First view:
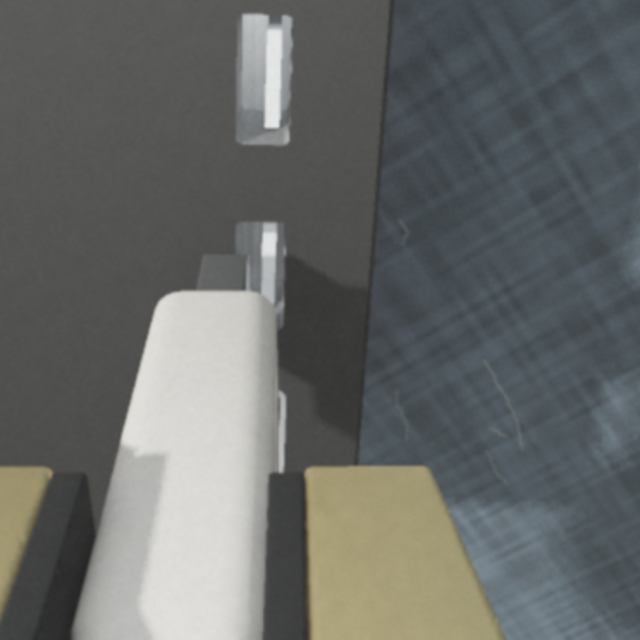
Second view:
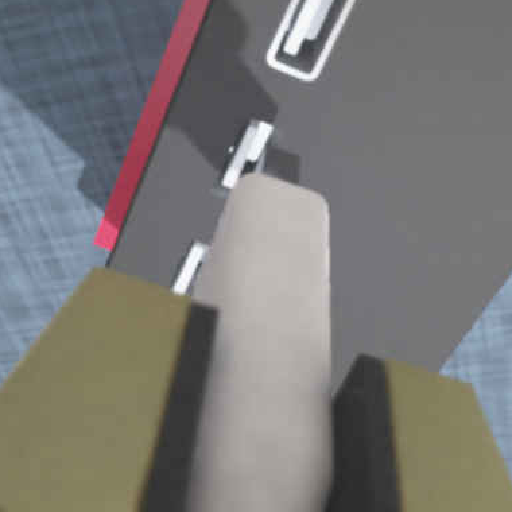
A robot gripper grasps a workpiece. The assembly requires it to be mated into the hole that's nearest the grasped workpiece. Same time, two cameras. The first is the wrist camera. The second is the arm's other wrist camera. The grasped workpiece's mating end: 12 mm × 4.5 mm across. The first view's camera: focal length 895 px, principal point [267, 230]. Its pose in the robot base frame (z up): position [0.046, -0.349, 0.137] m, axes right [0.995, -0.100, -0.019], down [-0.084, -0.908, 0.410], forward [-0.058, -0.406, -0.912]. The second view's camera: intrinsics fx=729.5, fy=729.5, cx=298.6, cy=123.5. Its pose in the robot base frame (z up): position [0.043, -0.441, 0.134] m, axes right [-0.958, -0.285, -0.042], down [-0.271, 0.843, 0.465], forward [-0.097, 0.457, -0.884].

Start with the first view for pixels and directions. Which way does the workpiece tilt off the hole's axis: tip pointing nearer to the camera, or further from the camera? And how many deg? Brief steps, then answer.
Tip at [228, 305]
30 mm back along its center line: [201, 524]
If it were straight, that would be at [203, 513]
The difference has a component of 11.2 px further from the camera
At about 11.02 px/mm, that's 11.2 / 11.02 = 1.0 mm
Its tail end leans asin(1.0 / 30) = 2° that way, so its tip points nearer to the camera
Final answer: nearer, 2°

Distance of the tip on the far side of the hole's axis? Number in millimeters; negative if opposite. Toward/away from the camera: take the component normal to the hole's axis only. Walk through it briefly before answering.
The first view: tip at [228, 305], hole at [259, 277]
The second view: tip at [266, 188], hole at [246, 163]
Let g be the gap along the axis, d the offset away from the first view's camera, and s the offset to the right in the first view
s ≈ -3.0 mm
In the first view it looks 3.1 mm out along the axis: 0.46 g + 0.89 d + 0.03 s = 3.1
In the second view it looks 2.6 mm out along the axis: 0.52 g - 0.82 d - 0.23 s = 2.6
Solving: g = 5.1 mm, d = 0.9 mm
Final answer: +0.9

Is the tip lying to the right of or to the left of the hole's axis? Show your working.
Tip at [228, 305], hole at [259, 277]
Gap along the axis ≈ 5.1 mm
Pushed straight in, it lands at [231, 282]
Its miss has a component of 28.0 px to the left
Scale that way ≈ 9.44 px/mm
Offset = 28.0 / 9.44 = 3.0 mm
Final answer: left

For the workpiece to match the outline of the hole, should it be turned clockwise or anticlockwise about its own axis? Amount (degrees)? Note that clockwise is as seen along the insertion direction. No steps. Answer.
clockwise, 3°
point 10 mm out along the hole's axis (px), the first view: [257, 325]
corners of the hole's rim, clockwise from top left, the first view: [235, 221], [286, 222], [282, 329], [234, 328]
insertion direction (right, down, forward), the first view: [0.02, -0.41, 0.91]
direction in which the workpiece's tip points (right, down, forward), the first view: [0.02, -0.44, 0.90]
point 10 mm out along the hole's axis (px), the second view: [237, 206]
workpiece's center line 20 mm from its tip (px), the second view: [253, 293]
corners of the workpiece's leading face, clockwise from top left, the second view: [266, 142], [301, 155], [267, 231], [234, 220]
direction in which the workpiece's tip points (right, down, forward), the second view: [0.02, -0.44, 0.90]
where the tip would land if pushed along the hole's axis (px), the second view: [270, 167]
